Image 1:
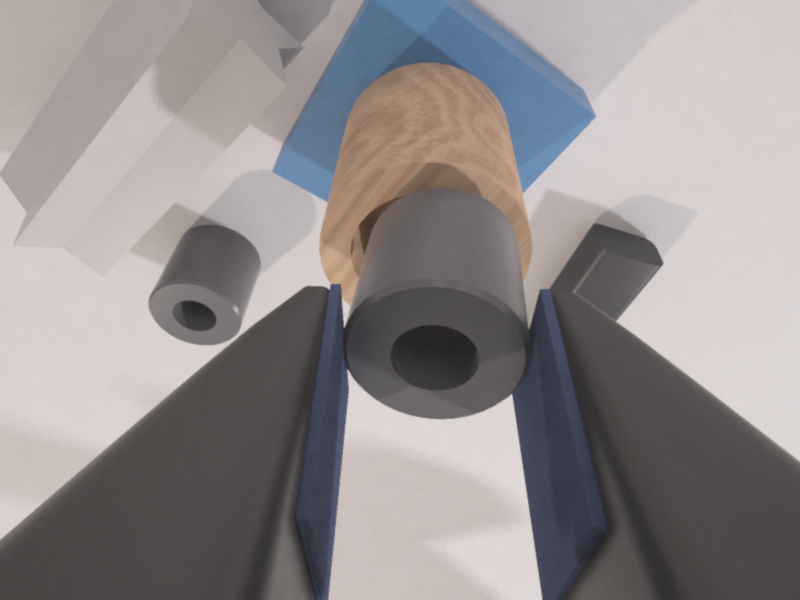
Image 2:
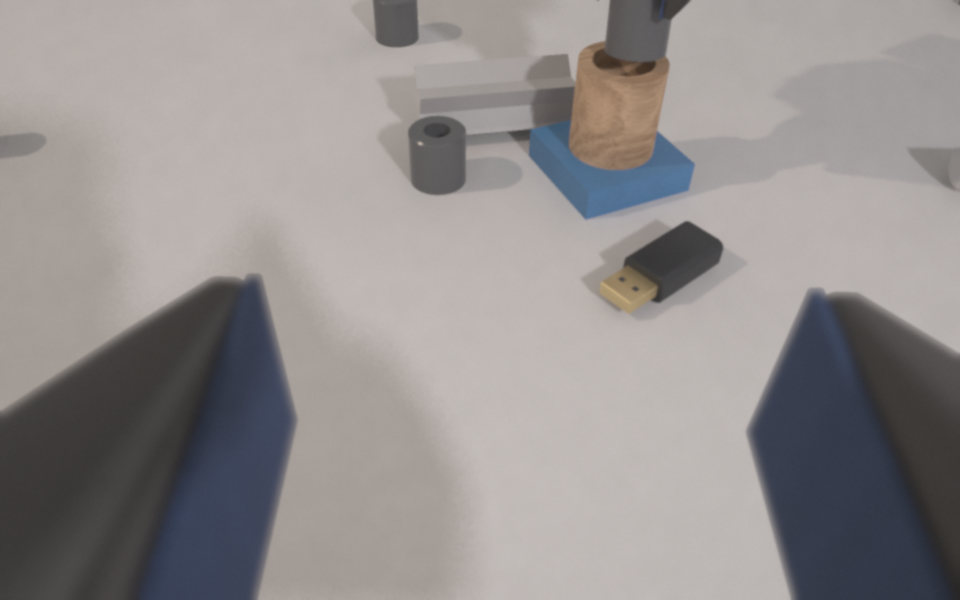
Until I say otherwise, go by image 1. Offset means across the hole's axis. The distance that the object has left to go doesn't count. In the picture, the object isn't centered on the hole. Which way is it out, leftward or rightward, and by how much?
Rightward, 2.4 mm
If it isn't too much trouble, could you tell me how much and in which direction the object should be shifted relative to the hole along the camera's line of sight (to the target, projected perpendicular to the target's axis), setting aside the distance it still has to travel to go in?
2.5 mm away from the camera
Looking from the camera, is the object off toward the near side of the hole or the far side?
Near side
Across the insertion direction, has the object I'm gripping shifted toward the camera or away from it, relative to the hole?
It has shifted toward the camera.
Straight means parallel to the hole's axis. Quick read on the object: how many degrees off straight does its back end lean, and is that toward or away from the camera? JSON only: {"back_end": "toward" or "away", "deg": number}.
{"back_end": "toward", "deg": 6}
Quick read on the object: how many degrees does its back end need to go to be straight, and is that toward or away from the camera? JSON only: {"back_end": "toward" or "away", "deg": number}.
{"back_end": "away", "deg": 6}
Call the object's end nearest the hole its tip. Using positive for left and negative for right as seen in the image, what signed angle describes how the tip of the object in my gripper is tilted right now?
-3°
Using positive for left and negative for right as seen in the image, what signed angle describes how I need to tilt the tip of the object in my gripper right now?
3°
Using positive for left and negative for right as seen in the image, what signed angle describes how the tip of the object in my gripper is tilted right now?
-3°
